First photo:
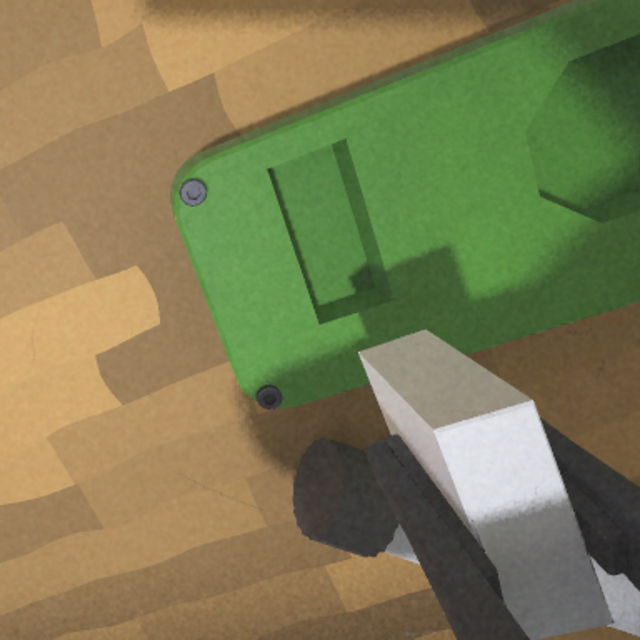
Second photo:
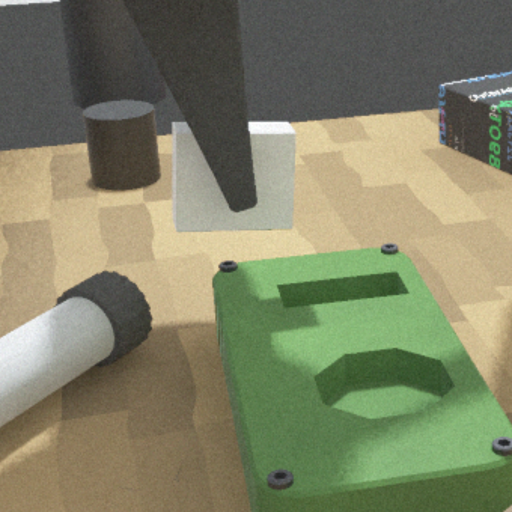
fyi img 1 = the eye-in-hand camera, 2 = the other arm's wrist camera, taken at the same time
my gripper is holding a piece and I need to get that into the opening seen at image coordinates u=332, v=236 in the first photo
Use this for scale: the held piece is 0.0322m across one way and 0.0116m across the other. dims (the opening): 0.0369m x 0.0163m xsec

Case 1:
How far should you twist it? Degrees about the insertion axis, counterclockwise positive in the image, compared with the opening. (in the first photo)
-2
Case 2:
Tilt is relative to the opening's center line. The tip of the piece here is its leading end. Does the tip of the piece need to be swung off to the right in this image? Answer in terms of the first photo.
No.
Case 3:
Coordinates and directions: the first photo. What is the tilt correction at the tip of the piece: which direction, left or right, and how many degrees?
Left, 4°
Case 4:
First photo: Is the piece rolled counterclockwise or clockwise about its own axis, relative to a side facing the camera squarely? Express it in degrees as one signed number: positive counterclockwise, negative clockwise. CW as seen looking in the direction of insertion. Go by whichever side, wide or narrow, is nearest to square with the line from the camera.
-20
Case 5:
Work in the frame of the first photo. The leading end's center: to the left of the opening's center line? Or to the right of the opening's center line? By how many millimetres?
11 mm right
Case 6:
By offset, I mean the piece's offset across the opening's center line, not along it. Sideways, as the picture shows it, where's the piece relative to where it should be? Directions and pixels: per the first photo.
Too far right
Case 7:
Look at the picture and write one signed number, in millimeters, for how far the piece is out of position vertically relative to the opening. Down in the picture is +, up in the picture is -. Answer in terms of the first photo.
+29 mm
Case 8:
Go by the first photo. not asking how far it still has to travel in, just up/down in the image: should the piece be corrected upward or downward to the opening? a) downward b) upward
b
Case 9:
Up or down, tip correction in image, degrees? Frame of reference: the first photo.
Up 4°
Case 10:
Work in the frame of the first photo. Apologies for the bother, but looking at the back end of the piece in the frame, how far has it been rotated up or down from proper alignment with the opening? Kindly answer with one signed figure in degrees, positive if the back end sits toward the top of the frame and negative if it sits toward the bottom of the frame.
+4°
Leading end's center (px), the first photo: [421, 420]
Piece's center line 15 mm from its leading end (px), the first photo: [467, 468]
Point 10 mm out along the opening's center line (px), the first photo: [350, 246]
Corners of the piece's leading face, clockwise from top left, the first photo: [357, 351], [424, 328], [485, 488], [419, 506]
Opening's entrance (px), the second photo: [342, 289]
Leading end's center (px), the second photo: [232, 224]
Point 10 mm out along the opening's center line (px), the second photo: [341, 258]
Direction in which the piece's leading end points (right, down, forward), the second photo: [-0.07, 0.93, 0.35]
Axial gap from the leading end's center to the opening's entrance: 23 mm
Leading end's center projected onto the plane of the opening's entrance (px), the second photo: [238, 299]
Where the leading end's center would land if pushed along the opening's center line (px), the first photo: [366, 361]
